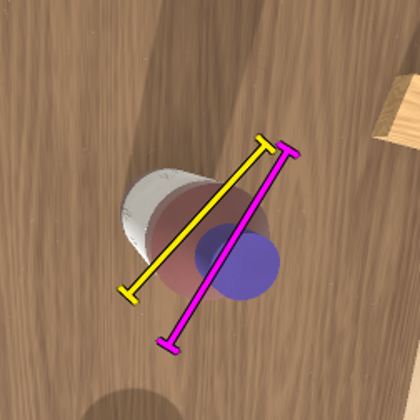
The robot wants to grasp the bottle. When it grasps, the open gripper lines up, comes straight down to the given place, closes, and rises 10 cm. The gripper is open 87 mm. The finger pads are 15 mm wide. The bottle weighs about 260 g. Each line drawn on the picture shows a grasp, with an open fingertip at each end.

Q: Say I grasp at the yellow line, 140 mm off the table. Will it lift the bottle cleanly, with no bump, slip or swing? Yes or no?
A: No
